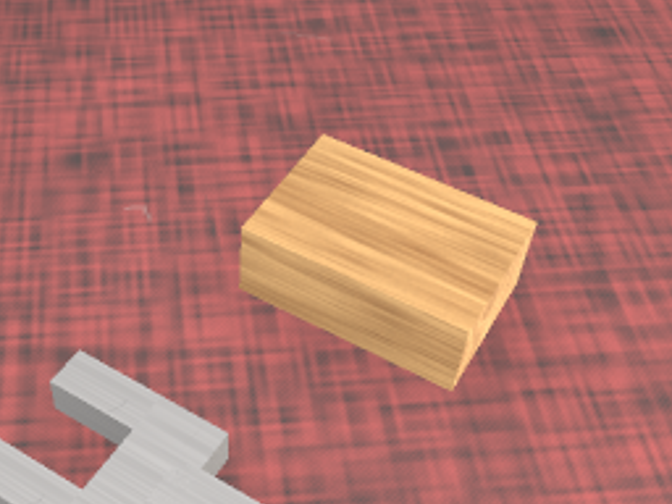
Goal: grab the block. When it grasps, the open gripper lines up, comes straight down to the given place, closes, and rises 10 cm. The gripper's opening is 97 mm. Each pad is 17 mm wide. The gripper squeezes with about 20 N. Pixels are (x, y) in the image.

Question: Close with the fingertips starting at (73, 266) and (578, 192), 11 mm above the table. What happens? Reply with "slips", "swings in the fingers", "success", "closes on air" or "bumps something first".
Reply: success
